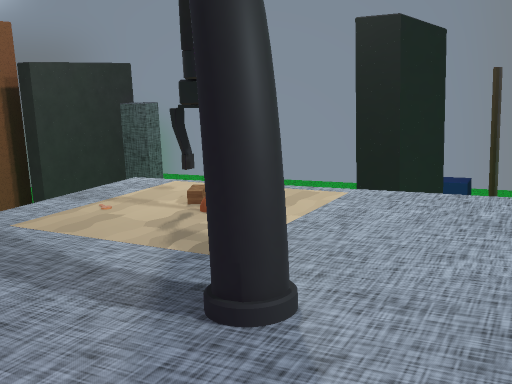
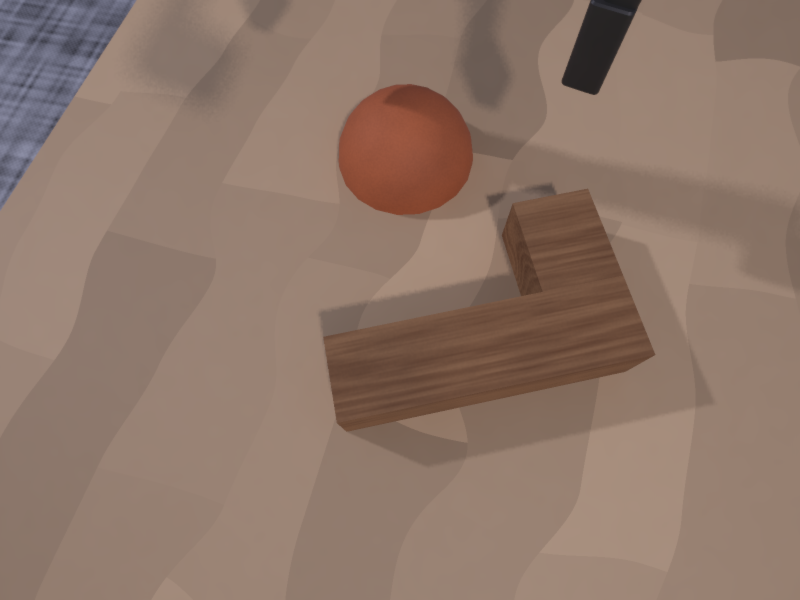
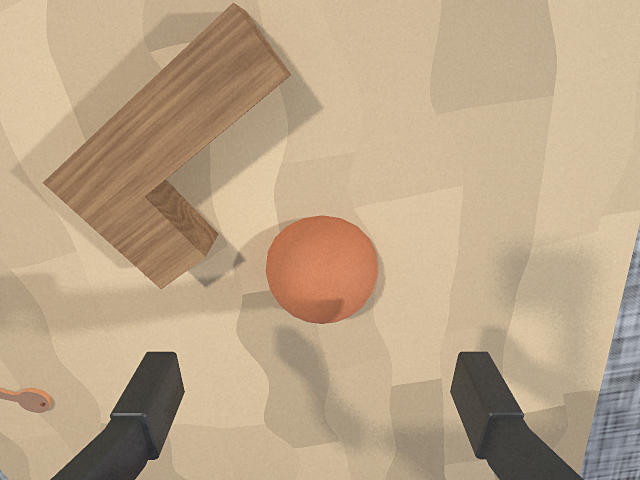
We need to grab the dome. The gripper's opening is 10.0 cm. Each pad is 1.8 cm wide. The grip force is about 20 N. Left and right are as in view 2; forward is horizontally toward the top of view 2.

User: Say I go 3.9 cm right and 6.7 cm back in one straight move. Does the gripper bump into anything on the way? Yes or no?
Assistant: No
